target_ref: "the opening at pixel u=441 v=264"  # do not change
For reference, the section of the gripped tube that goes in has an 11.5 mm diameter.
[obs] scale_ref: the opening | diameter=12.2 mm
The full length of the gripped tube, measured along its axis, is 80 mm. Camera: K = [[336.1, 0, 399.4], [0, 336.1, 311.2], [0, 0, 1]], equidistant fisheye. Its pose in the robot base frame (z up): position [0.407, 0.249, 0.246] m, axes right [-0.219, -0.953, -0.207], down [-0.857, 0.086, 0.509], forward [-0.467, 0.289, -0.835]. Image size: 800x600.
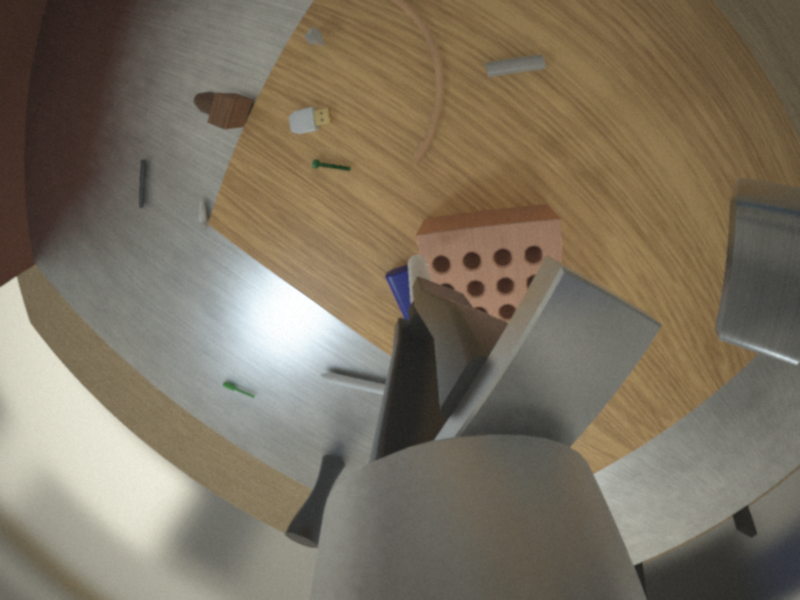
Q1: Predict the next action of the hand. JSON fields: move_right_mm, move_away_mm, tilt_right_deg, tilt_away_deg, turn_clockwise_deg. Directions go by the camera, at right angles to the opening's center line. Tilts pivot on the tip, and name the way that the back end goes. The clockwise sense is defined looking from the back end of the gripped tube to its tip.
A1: {"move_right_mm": 14.6, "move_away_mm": 2.9, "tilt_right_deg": -10, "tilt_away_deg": 8, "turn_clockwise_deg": 0}

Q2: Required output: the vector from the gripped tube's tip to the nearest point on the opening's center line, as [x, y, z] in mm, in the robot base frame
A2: [-9.4, -11.6, 0.0]

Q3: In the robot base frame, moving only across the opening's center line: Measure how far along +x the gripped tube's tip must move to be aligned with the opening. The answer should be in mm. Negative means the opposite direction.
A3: -9

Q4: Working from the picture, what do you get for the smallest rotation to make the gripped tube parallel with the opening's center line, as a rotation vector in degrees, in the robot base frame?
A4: [-13, -2, 0]

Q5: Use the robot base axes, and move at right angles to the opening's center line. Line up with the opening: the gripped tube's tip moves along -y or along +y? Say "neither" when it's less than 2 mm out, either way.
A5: -y
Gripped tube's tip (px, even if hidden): [417, 263]
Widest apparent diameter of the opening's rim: 19 px
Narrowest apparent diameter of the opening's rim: 17 px
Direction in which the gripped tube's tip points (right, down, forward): [0.00, -0.44, 0.90]
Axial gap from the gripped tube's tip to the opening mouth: 16 mm
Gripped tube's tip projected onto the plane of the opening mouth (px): [421, 253]
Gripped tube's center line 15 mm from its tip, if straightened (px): [413, 273]
